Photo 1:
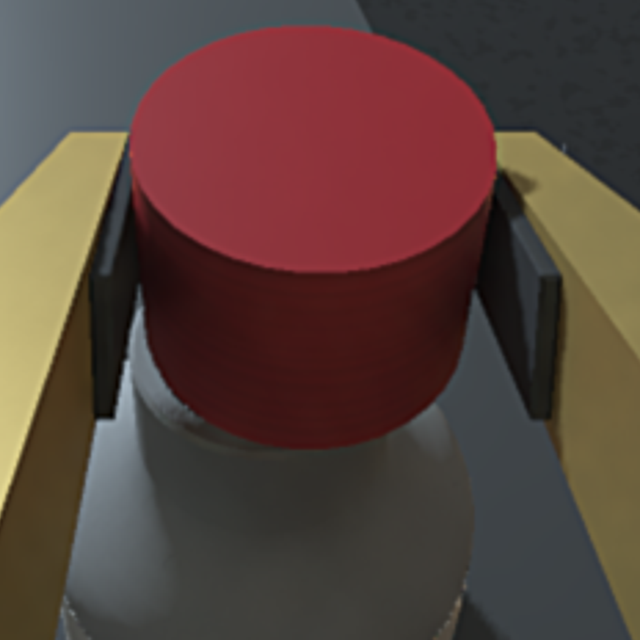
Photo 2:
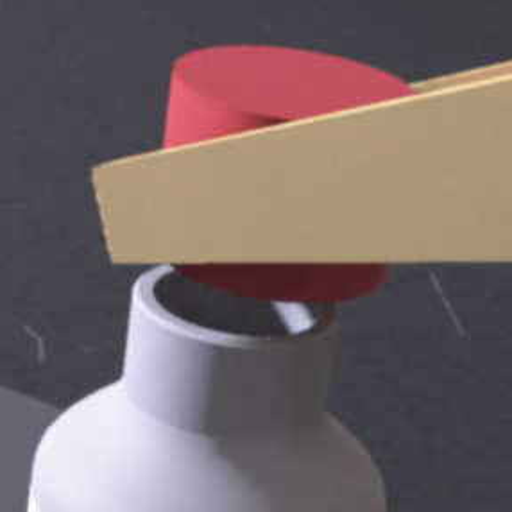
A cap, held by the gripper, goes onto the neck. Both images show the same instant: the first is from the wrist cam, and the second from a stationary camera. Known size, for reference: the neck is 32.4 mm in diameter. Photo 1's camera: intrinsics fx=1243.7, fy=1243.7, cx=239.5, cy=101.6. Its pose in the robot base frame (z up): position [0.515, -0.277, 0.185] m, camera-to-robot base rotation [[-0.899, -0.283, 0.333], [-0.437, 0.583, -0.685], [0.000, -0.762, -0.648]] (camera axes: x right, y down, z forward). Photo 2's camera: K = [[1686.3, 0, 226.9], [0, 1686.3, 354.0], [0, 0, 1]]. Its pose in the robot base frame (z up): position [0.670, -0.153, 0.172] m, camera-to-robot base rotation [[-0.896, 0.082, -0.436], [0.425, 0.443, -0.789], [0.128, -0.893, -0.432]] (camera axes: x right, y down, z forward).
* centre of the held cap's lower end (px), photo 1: [303, 314]
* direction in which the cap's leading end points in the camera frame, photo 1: [0.00, 0.76, 0.65]
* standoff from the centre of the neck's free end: 7.2 mm
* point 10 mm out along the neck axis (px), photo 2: [245, 239]
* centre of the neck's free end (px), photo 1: [263, 340]
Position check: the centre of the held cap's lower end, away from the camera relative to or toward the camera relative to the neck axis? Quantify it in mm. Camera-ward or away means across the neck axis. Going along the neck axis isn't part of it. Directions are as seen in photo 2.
away, 2.5 mm
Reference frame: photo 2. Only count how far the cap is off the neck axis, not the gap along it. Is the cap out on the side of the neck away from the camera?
Yes
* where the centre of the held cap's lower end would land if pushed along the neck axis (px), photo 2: [264, 296]
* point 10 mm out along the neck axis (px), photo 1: [264, 284]
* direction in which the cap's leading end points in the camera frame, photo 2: [-0.13, 0.89, 0.43]
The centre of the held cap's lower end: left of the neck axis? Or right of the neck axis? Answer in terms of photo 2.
right
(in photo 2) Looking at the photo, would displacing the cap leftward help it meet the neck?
Yes
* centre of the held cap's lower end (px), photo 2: [270, 254]
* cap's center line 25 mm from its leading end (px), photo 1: [311, 154]
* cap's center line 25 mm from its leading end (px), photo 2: [294, 100]
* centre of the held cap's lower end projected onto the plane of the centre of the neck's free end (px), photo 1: [301, 353]
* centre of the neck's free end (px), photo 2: [237, 298]
